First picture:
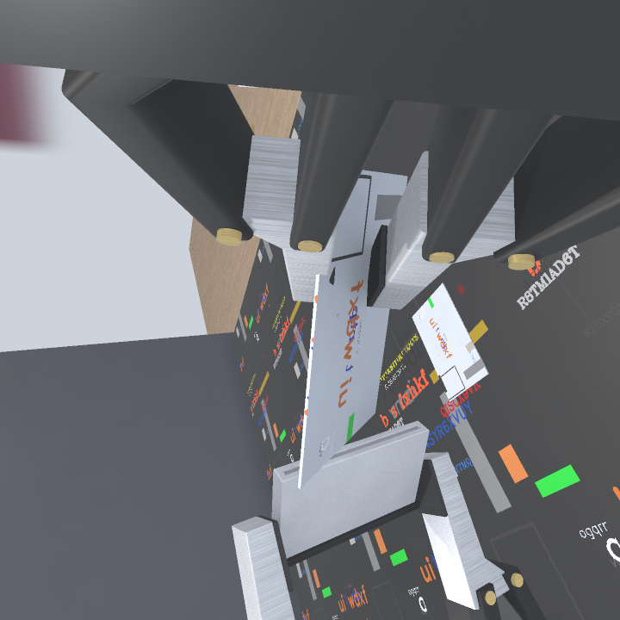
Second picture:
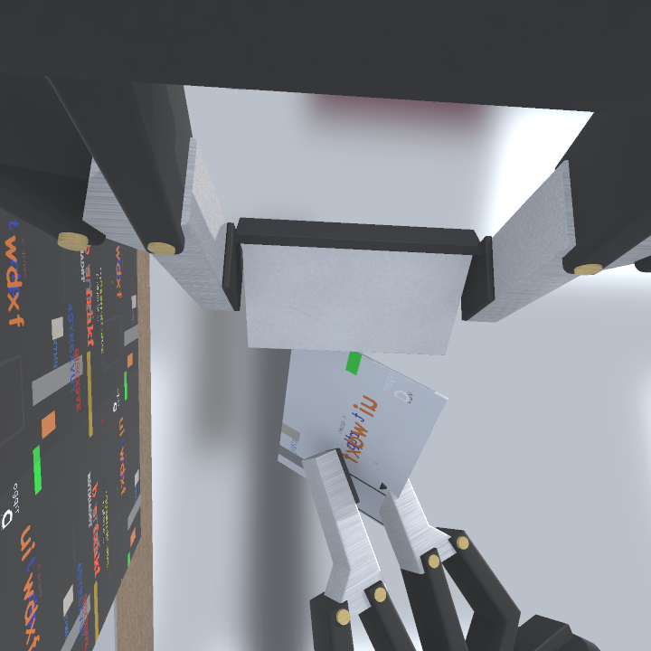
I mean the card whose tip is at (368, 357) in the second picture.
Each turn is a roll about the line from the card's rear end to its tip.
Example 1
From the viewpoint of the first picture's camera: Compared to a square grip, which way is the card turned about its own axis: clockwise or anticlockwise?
clockwise
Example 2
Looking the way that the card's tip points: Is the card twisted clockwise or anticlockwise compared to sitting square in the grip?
clockwise
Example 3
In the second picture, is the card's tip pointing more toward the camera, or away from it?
toward
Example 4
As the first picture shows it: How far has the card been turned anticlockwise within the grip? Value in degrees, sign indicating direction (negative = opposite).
-30
